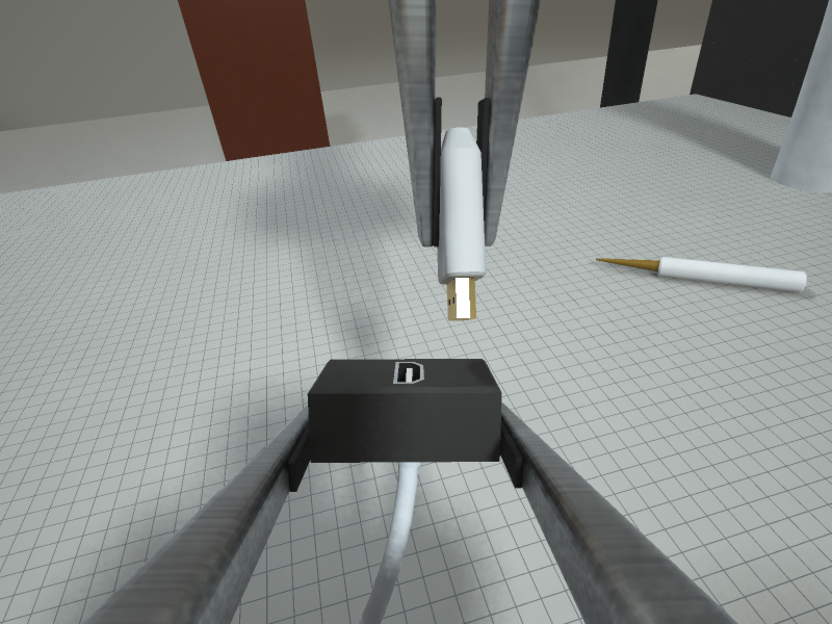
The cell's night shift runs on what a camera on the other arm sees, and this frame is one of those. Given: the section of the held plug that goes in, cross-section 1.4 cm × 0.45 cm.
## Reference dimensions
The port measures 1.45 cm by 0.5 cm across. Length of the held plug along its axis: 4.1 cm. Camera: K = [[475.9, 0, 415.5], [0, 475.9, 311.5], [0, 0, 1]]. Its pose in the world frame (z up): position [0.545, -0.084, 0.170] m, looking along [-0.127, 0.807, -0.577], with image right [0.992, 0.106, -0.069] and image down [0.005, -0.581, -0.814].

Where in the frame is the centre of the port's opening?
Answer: (409, 372)
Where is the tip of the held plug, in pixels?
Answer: (462, 319)
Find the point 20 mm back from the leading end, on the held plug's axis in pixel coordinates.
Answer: (458, 231)
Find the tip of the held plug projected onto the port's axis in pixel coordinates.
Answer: (408, 320)
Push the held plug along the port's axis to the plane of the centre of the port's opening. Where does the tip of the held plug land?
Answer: (461, 371)
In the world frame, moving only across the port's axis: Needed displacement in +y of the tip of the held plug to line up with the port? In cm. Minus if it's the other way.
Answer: -0.14
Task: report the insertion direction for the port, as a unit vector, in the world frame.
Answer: [-0.01, -0.42, -0.91]
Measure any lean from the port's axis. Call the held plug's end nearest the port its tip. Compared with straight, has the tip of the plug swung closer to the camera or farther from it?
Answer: closer
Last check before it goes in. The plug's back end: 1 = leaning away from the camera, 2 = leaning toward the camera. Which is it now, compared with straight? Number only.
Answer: 1
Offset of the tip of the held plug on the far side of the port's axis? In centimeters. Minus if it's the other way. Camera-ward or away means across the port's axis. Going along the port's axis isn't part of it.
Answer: 0.06
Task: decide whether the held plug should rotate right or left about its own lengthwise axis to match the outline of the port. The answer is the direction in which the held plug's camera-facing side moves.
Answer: left
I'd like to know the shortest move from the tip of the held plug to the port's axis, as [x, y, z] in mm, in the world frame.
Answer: [-11.9, -1.4, 0.8]
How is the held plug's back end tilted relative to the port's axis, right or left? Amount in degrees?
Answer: 2.3° left
